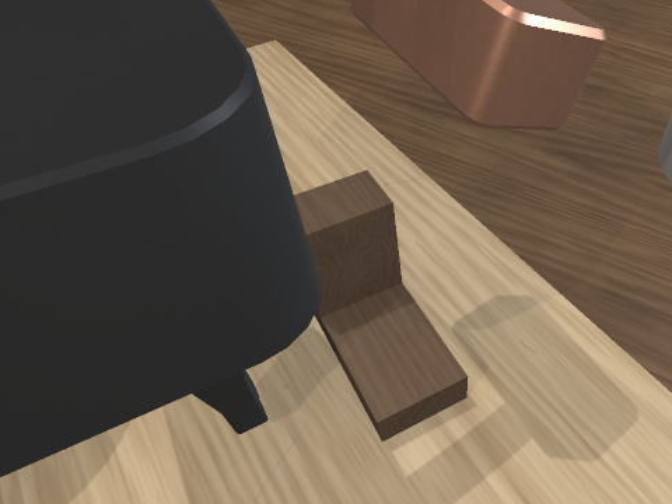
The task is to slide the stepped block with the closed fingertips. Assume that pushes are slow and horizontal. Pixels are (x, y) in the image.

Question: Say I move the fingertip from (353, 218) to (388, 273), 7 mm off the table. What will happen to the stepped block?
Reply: It slides, and turns clockwise by about 15° (seen from above).
